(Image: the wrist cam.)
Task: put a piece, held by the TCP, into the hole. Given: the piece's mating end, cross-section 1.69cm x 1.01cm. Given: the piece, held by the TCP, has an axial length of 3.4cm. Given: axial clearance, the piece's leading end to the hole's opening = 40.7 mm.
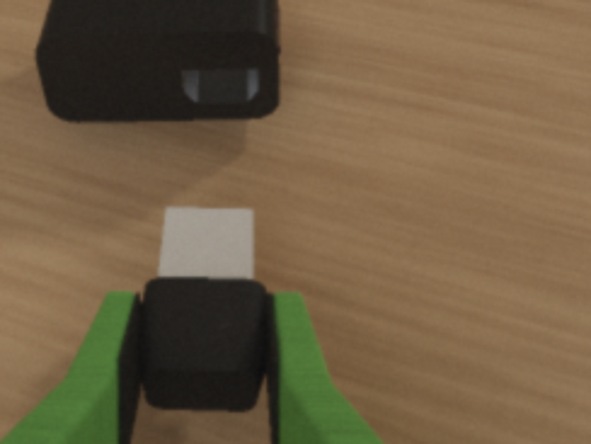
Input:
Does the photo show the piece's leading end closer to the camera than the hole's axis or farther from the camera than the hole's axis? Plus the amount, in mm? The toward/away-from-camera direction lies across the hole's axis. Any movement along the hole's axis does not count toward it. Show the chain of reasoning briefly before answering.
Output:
Tip at (210, 225), hole at (220, 86)
Gap along the axis ≈ 40.7 mm
Pushed straight in, it lands at (216, 79)
Its miss has a component of 6.6 px closer to the camera
Scale that way ≈ 3.1 px/mm
Offset = 6.6 / 3.1 = 2.1 mm
Final answer: Closer, 2.1 mm
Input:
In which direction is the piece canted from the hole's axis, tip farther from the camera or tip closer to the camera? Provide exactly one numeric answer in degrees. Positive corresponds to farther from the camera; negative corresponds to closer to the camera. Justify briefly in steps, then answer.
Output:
If it were straight, the piece would be seen about 53° from end-on
It's seen about 49° from end-on
Its tail end leans 53 - 49 = 4° closer to the camera, so its tip points farther from the camera
Final answer: 4
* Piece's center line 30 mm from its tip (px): (201, 367)
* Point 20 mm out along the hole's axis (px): (218, 152)
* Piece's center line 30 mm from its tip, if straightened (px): (203, 374)
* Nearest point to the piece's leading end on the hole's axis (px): (214, 232)
